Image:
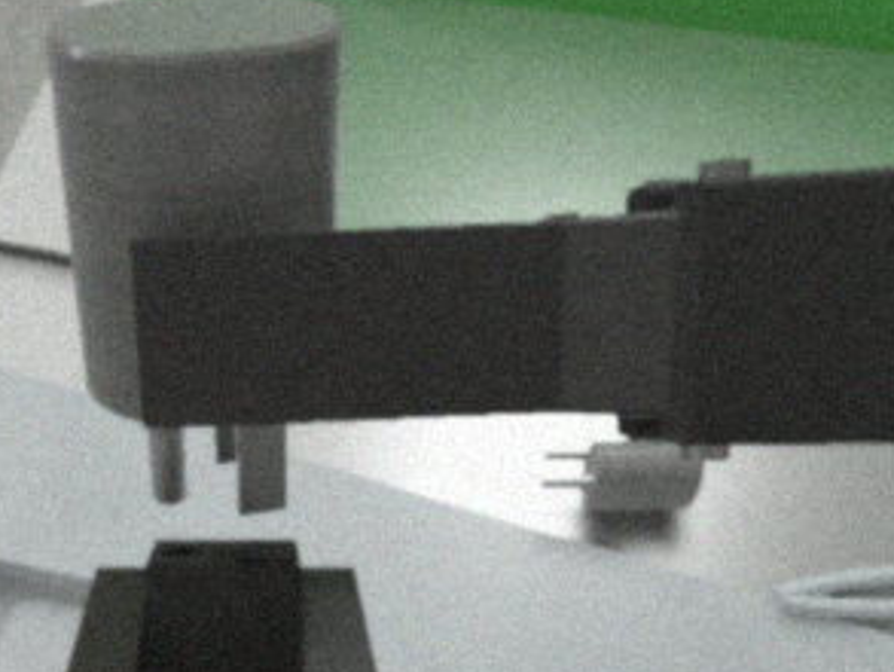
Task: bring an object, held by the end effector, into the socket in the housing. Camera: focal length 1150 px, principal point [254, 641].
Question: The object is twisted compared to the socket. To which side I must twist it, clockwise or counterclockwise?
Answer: Clockwise
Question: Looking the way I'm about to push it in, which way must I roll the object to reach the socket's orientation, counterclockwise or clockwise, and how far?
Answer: Clockwise, 14.8°.
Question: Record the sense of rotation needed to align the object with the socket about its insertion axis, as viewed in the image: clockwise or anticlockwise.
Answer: clockwise
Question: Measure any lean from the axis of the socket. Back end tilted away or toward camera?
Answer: toward
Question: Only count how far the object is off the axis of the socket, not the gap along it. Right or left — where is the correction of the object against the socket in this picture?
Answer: Right
